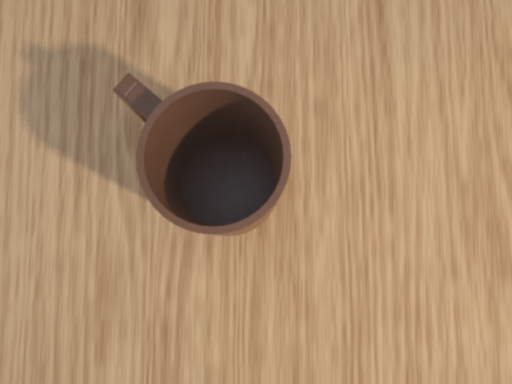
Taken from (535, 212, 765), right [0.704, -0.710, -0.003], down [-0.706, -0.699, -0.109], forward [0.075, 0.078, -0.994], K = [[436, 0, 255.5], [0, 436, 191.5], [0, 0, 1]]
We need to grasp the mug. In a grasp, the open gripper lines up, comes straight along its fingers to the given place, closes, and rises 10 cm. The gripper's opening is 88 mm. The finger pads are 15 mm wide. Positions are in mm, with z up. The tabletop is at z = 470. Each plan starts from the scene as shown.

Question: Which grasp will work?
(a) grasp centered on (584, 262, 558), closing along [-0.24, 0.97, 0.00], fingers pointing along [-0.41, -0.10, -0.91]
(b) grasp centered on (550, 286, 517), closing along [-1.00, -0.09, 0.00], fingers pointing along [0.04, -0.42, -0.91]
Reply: (b)

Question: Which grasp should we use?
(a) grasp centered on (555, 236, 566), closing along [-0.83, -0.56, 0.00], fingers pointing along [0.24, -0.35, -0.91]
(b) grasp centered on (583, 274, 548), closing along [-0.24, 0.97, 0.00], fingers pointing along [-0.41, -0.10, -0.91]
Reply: (a)

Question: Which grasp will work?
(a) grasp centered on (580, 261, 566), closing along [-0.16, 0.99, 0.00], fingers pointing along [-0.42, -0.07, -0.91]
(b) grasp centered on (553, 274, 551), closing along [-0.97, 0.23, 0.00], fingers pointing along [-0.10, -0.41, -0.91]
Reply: (b)
